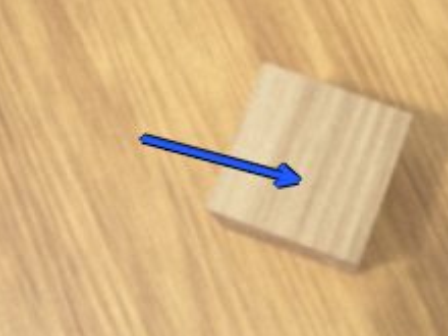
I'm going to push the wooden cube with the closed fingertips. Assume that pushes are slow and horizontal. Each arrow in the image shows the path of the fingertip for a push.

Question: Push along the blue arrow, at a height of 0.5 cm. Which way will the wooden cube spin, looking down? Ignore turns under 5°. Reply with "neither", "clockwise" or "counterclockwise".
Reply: neither
